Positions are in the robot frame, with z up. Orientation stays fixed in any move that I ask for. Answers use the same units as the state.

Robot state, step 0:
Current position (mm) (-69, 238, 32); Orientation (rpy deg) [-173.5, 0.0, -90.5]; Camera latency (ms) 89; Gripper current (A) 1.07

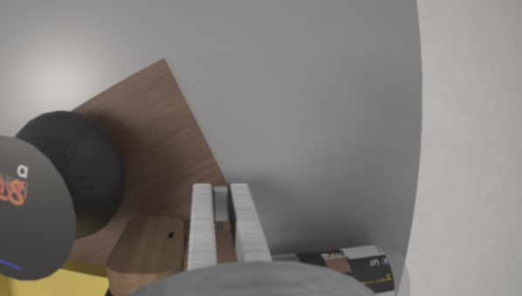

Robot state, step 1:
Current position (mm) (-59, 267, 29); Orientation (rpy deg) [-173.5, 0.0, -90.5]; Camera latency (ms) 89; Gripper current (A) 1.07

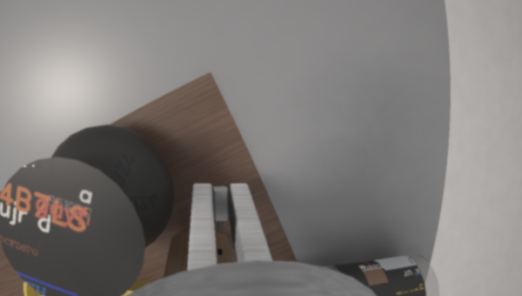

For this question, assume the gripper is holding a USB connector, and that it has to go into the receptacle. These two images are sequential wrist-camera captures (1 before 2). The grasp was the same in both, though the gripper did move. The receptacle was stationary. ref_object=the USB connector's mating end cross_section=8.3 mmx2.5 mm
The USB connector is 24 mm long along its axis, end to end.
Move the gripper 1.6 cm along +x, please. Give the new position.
(-43, 267, 29)
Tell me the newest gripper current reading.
1.07 A
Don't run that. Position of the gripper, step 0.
(-69, 238, 32)
